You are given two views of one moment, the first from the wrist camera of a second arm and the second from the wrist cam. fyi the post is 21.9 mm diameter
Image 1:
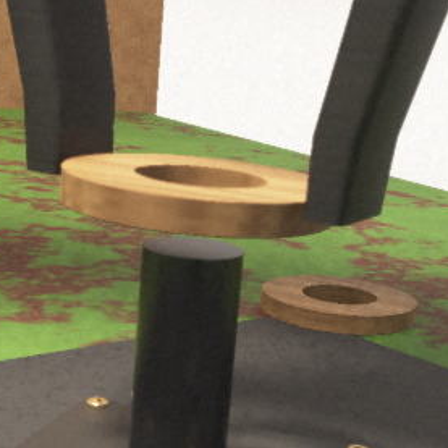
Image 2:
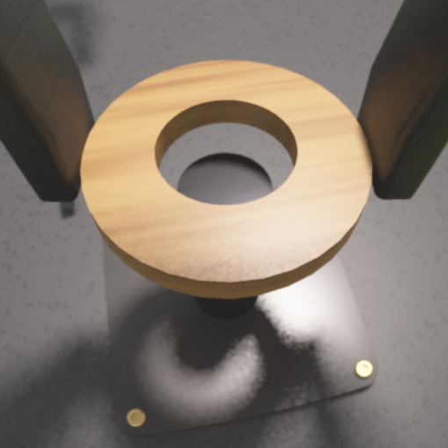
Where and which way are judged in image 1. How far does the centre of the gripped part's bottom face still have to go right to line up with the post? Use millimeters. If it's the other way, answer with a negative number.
-0.4
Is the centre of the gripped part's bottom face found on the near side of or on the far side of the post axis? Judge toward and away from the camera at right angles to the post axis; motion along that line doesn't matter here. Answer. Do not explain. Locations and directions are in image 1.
Far side
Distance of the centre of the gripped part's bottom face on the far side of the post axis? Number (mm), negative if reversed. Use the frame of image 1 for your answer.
1.5
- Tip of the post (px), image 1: (193, 247)
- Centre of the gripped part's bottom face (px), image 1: (198, 208)
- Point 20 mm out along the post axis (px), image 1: (201, 155)
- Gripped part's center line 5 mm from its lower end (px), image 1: (200, 185)
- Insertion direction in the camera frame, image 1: [-0.10, 0.97, 0.24]
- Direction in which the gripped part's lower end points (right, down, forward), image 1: [-0.11, 0.96, 0.24]
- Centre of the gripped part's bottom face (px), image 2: (226, 169)
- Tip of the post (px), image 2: (224, 188)
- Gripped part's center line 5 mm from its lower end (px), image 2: (226, 153)
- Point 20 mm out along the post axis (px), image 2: (223, 124)
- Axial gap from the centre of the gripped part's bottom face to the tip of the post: 8.3 mm
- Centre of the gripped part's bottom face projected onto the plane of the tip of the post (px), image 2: (226, 193)
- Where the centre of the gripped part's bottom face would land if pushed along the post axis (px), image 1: (195, 246)
